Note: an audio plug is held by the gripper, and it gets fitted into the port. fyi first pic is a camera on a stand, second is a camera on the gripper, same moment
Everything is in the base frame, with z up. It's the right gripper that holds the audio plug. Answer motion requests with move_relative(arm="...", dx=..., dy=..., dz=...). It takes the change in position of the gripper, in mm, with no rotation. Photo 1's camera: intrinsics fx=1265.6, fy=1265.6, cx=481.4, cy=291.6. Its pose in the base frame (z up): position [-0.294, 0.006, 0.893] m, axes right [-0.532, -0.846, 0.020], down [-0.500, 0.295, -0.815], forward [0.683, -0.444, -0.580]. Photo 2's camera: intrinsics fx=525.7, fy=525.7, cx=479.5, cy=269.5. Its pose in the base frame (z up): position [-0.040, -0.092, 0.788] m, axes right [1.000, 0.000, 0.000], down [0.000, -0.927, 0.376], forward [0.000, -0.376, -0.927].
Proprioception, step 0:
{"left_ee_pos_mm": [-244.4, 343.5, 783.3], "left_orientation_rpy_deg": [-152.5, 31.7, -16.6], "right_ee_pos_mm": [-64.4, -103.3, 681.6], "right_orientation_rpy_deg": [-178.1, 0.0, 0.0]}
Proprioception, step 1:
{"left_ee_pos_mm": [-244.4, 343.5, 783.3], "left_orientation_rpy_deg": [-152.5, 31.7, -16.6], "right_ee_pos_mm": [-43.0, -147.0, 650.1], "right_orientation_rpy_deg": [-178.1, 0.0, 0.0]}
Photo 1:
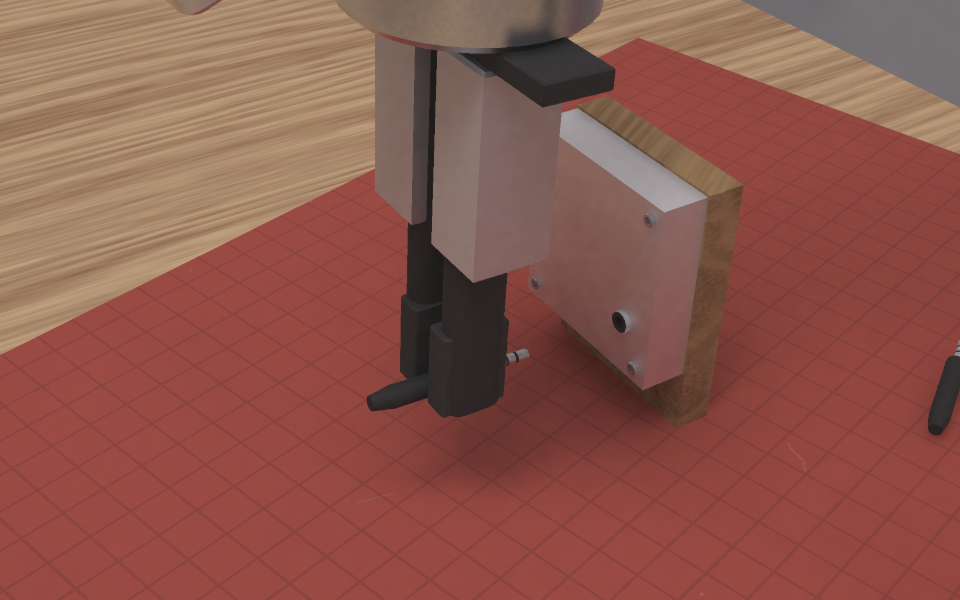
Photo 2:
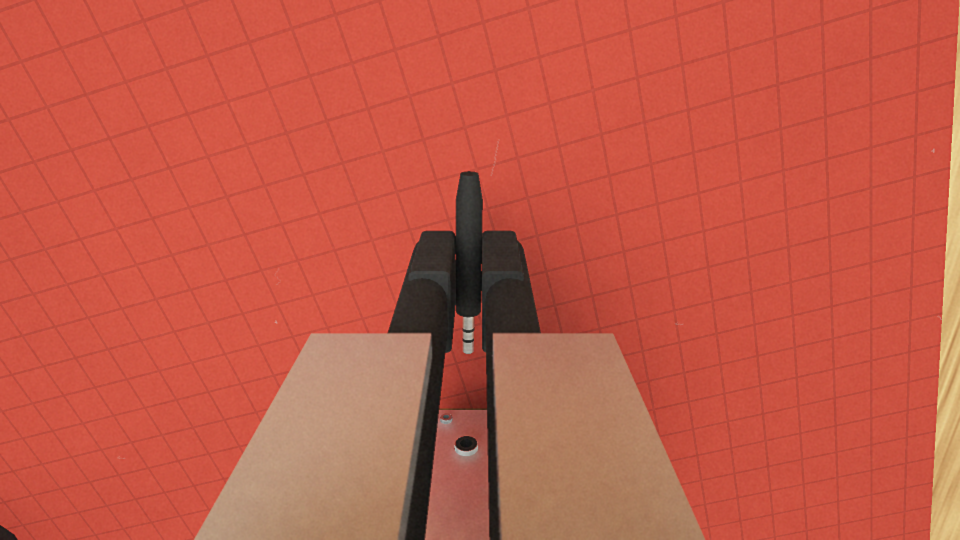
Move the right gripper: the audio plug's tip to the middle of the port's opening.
move_relative(arm="right", dx=-0.9, dy=-34.9, dz=-0.7)
